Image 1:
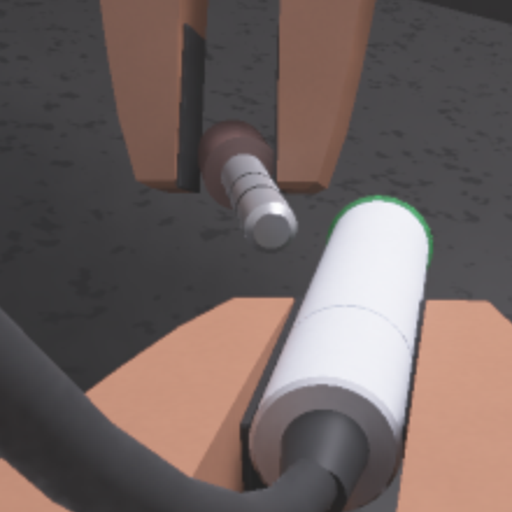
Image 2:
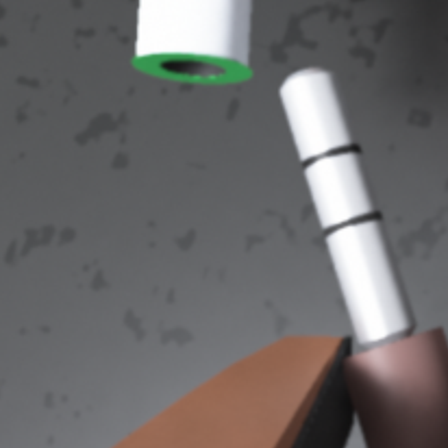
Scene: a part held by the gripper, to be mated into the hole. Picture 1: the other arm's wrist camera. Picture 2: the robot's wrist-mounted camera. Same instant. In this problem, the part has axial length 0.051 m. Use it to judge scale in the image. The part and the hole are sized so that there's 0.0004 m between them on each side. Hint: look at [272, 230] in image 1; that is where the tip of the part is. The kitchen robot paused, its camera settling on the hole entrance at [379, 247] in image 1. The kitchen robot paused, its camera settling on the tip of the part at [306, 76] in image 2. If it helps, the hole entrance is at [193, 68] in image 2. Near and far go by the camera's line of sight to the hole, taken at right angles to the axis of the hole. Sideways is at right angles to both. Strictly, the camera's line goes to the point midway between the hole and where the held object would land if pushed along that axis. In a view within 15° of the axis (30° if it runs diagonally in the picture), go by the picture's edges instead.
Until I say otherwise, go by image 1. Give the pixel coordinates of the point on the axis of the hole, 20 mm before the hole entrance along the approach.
[392, 198]

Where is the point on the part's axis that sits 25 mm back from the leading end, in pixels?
[246, 181]

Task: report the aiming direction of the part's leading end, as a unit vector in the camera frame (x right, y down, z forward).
[0.31, 0.22, -0.93]

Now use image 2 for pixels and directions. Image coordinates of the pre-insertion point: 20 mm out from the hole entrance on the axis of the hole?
[182, 249]

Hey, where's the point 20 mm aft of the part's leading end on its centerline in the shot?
[362, 252]

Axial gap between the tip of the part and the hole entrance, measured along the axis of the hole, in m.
0.001 m

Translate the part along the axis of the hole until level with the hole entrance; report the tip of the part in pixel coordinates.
[307, 65]

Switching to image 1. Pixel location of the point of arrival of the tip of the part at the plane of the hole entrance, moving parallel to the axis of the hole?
[270, 233]

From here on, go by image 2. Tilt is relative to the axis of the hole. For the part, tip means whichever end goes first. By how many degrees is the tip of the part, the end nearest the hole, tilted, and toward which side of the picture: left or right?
19° to the left

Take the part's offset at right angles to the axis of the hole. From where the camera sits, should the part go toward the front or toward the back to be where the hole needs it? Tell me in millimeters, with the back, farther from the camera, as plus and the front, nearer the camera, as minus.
+5 mm

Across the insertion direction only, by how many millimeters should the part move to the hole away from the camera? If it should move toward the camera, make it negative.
+5 mm

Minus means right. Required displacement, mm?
12 mm

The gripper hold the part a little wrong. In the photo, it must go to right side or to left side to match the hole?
Left side

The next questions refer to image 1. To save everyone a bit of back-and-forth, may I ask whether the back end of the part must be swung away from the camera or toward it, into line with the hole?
Toward

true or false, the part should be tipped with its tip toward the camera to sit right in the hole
false
